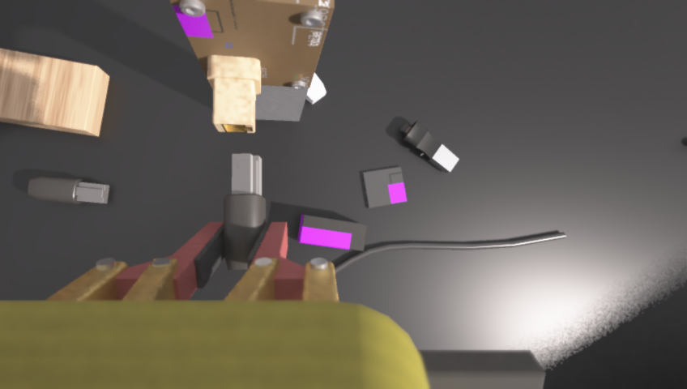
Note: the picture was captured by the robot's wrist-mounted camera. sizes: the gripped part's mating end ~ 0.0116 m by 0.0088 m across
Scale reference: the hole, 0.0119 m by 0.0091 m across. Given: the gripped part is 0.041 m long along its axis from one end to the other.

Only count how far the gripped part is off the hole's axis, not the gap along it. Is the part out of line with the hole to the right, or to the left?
right
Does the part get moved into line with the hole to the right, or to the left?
left
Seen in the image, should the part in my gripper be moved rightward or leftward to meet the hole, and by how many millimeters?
Leftward, 3.9 mm
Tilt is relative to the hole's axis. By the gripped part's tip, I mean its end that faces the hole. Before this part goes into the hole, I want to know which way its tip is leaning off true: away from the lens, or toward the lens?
Away from the lens
